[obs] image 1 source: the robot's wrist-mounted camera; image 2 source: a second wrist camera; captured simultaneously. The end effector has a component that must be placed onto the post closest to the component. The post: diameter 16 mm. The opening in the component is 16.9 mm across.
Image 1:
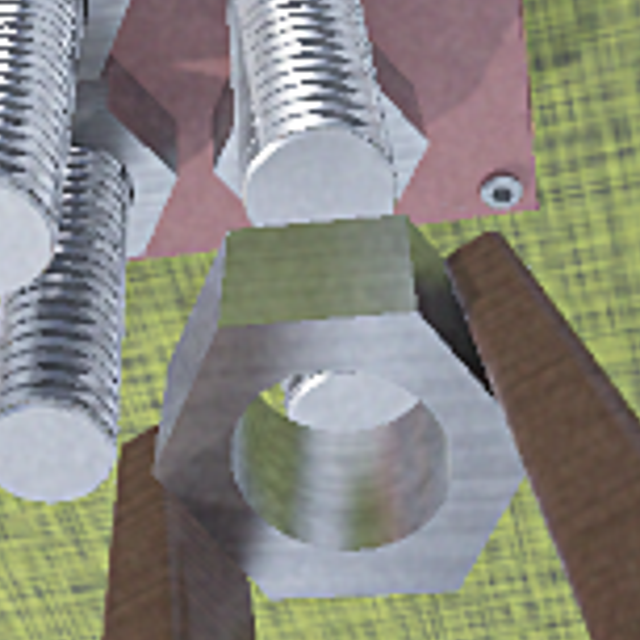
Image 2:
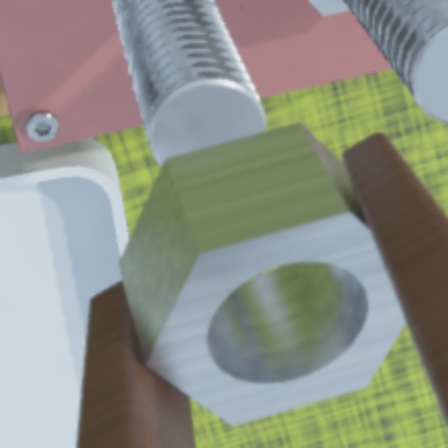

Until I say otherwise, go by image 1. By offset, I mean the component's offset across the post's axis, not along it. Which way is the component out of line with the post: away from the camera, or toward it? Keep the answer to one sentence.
It is out of line away from the camera.
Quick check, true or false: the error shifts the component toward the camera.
False
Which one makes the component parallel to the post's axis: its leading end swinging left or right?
Left
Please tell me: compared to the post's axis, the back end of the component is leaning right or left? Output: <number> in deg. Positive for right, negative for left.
-4
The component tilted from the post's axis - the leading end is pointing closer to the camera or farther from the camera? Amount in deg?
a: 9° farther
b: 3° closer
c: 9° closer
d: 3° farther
a
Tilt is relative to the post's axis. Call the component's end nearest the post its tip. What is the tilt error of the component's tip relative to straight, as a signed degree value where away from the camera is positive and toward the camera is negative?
+9°
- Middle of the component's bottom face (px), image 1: (337, 350)
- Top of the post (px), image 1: (320, 196)
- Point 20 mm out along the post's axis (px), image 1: (341, 348)
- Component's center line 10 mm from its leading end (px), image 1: (339, 430)
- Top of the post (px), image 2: (208, 133)
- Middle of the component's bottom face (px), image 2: (246, 224)
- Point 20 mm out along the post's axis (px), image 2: (244, 233)
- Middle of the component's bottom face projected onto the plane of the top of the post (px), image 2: (211, 128)
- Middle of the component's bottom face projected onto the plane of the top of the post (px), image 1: (316, 201)
